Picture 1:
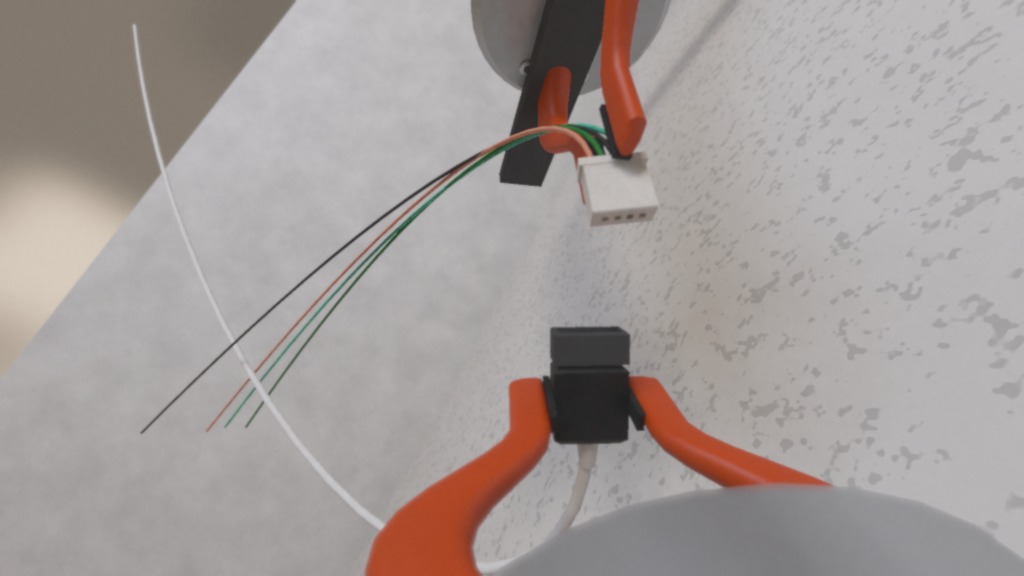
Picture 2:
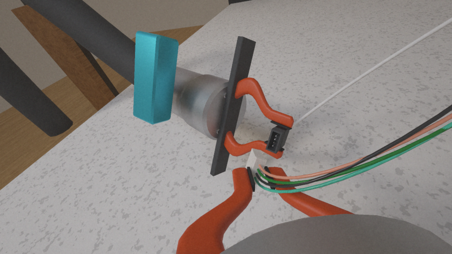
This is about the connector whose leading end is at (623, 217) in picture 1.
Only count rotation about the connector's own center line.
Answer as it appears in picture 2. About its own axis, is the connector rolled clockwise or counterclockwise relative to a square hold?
Clockwise
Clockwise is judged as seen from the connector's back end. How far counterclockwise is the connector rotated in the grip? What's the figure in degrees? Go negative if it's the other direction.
-16
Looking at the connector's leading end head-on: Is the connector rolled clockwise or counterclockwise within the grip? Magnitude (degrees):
Counterclockwise, 16°
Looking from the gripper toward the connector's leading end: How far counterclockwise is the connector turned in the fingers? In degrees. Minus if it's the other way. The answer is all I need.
-16
